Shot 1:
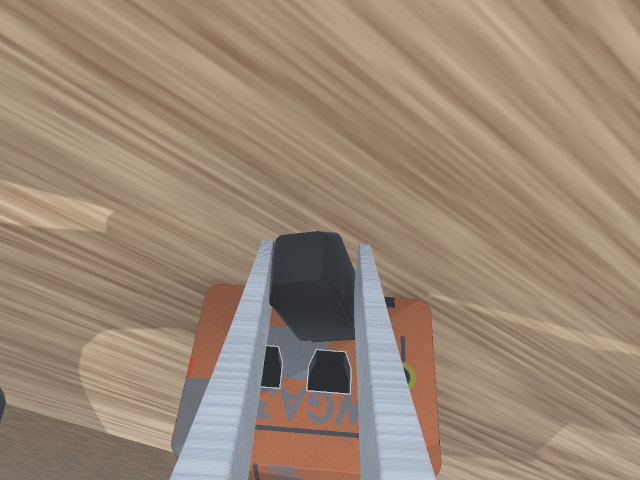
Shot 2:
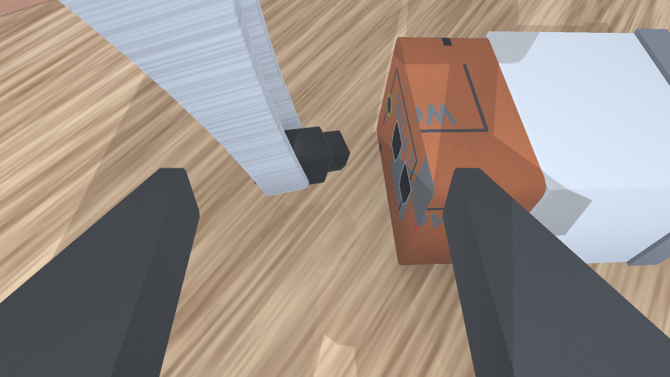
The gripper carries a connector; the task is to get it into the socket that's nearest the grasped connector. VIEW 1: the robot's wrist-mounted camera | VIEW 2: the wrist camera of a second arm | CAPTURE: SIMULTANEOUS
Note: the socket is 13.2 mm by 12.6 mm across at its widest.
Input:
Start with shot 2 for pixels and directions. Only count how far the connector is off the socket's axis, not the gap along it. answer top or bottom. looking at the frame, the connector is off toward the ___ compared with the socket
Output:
bottom
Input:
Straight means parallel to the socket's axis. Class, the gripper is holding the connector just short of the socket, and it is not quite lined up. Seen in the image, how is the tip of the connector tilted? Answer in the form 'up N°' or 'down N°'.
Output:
up 6°
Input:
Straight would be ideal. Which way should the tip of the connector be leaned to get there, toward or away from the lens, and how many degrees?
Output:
Toward the lens, 16°
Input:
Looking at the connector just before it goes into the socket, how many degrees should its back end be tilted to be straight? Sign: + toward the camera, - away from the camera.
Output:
-16°
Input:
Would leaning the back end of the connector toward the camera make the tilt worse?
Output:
Yes
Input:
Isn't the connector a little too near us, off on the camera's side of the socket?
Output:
No
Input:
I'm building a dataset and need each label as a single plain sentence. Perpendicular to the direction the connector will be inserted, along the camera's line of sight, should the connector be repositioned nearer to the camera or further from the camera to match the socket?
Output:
It should be repositioned nearer to the camera.
